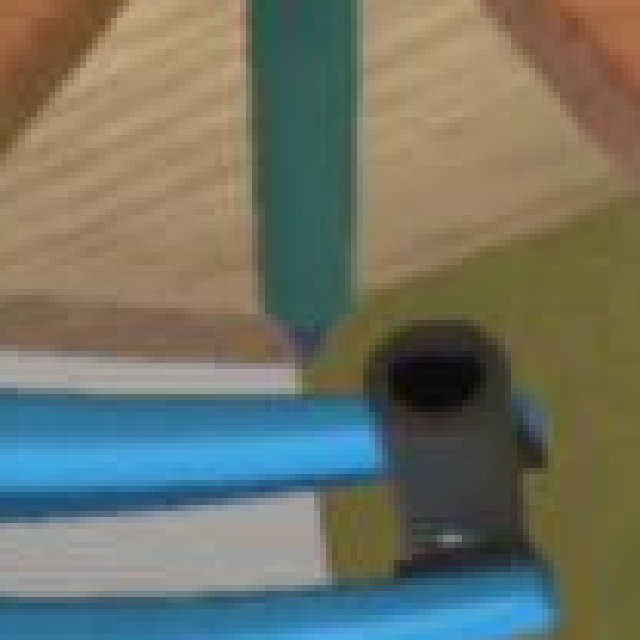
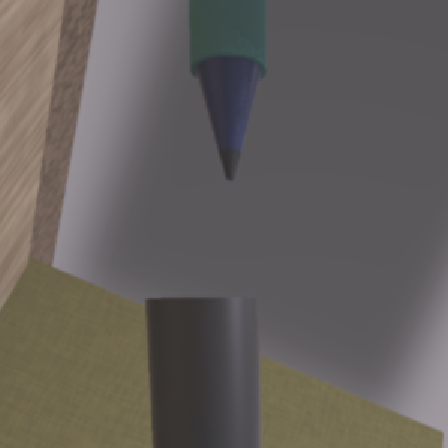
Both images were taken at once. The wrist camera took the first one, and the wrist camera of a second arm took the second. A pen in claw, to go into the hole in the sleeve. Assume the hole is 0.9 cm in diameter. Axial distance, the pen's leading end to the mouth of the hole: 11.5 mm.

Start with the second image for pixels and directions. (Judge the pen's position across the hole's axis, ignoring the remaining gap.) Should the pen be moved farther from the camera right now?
Yes
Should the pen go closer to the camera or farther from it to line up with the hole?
Farther
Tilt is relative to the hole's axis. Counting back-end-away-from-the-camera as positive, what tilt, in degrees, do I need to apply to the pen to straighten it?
-7 degrees
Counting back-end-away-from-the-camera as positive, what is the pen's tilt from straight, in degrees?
7 degrees
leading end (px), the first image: [306, 357]
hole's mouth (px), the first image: [436, 375]
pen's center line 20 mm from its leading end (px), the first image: [305, 228]
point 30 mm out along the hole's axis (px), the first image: [404, 189]
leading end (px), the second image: [230, 179]
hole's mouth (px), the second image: [202, 299]
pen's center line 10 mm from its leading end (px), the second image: [228, 75]
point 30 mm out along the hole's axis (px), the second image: [192, 12]
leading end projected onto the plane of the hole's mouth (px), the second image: [233, 295]
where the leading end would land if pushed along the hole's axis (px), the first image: [324, 419]
